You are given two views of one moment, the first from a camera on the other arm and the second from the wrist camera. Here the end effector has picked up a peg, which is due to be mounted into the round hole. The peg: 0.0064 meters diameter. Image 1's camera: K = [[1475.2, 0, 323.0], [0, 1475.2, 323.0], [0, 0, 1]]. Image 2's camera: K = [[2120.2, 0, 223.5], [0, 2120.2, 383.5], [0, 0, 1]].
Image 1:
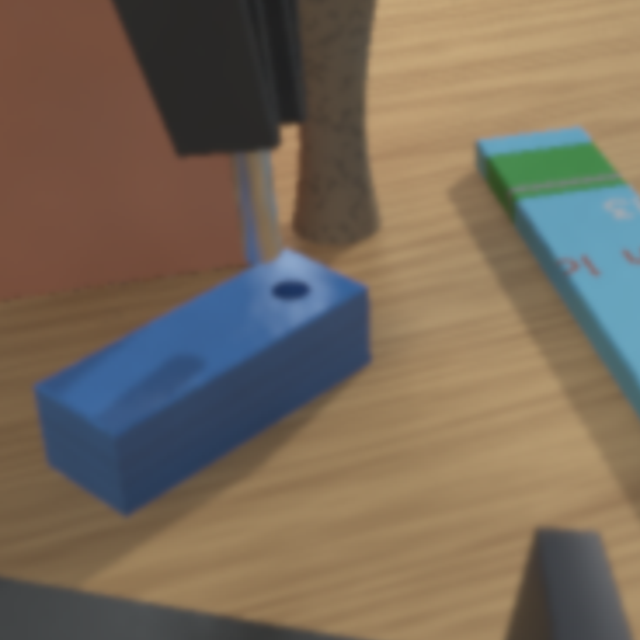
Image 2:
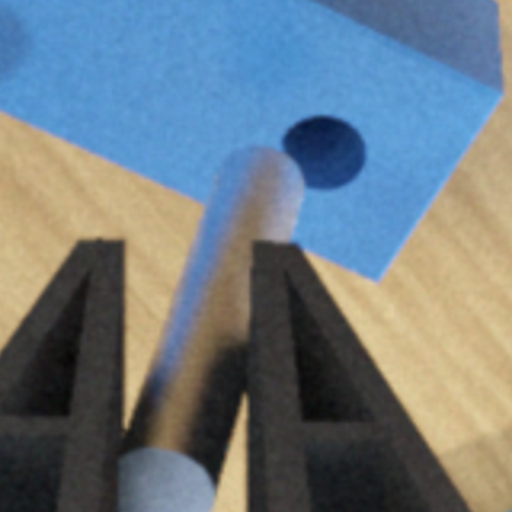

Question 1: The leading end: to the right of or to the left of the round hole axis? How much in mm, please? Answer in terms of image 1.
left, 4.1 mm
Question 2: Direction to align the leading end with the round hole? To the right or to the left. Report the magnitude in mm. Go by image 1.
right, 4.1 mm
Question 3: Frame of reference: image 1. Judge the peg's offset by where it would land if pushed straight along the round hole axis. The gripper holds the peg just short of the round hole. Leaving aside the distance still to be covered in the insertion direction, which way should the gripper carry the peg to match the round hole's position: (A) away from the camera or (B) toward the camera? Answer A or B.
A
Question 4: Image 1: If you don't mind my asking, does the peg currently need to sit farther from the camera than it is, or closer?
farther
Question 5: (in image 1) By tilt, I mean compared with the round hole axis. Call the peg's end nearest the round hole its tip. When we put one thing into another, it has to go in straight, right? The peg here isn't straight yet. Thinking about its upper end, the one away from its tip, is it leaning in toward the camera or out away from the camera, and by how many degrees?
In toward the camera, 6 degrees.
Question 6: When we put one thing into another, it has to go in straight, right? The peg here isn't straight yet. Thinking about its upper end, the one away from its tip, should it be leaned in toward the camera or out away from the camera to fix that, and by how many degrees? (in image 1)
Out away from the camera, 6 degrees.
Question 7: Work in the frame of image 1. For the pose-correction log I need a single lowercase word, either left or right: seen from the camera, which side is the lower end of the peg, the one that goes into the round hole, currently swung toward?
right
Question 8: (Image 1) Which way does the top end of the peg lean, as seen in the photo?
Left
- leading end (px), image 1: (262, 252)
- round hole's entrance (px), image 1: (290, 290)
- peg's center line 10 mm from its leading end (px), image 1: (255, 200)
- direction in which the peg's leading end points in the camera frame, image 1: [0.08, 0.78, 0.62]
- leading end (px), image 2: (259, 184)
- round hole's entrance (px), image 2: (322, 153)
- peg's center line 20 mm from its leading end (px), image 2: (208, 344)
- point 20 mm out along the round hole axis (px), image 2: (312, 304)
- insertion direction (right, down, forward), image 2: [0.07, -0.60, 0.79]
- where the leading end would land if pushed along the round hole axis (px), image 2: (267, 119)
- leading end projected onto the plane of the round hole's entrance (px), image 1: (266, 301)
